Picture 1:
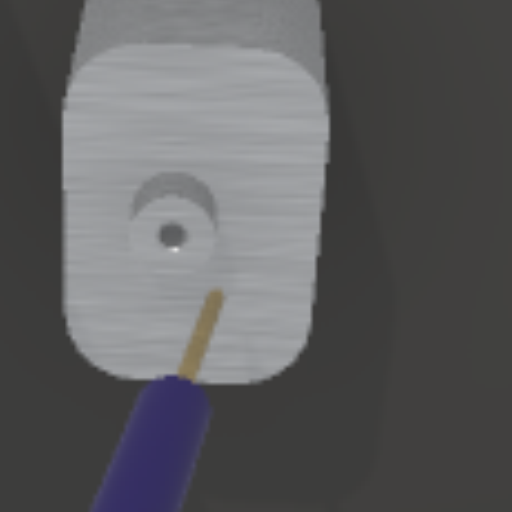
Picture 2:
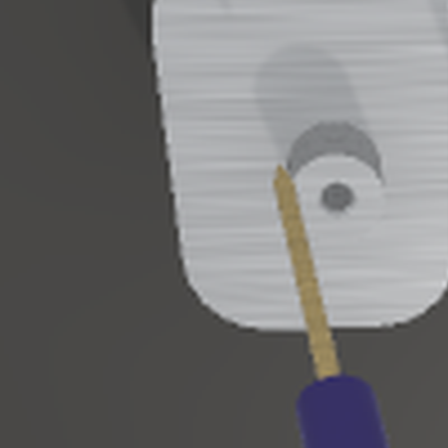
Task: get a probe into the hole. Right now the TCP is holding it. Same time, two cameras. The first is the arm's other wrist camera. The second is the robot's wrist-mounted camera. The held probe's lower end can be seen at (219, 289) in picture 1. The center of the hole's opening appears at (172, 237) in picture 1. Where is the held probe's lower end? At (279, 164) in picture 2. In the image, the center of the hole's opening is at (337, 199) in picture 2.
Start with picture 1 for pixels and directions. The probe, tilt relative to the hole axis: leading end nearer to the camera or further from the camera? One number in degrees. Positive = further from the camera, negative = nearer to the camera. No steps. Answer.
7.4
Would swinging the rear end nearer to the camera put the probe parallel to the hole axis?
no
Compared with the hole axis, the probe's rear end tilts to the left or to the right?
left
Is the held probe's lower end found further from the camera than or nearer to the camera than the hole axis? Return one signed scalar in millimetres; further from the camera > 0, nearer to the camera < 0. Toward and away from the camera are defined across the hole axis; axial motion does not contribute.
5.7
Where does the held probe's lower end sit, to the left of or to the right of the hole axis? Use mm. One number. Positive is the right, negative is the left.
6.4
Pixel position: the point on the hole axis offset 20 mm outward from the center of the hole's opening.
(166, 313)
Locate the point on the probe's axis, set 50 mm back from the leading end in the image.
(156, 455)
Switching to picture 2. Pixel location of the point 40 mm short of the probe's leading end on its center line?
(339, 417)
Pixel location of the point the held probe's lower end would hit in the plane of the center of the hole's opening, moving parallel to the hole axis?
(278, 153)
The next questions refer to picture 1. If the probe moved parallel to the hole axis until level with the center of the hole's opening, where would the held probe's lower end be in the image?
(219, 280)
